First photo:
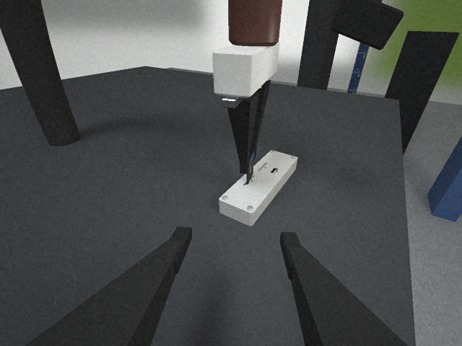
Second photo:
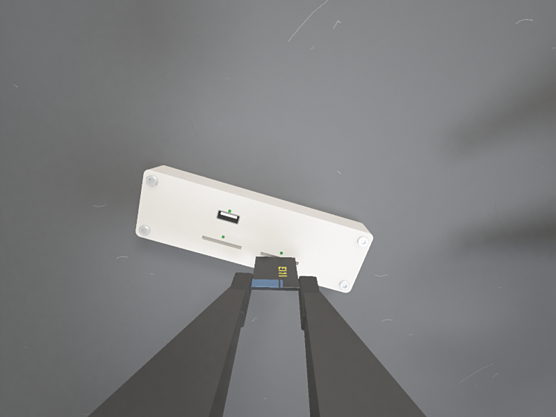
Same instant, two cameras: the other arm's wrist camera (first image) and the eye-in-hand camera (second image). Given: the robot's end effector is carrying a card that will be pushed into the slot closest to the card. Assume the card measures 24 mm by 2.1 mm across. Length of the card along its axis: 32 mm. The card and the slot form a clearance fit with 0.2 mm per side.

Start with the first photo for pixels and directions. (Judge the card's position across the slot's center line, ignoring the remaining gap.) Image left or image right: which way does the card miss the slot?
Image right
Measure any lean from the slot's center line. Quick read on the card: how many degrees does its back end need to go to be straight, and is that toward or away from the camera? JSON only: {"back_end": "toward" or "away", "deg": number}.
{"back_end": "away", "deg": 2}
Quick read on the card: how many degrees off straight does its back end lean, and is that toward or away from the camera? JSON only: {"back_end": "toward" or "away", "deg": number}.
{"back_end": "toward", "deg": 2}
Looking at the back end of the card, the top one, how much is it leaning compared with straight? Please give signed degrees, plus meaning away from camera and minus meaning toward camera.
-2°
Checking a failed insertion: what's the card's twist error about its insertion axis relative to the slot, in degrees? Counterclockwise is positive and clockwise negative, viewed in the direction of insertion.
14°
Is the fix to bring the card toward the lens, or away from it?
Toward the lens, 2.3 mm.
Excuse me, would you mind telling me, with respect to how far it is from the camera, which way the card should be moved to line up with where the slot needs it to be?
Nearer the camera
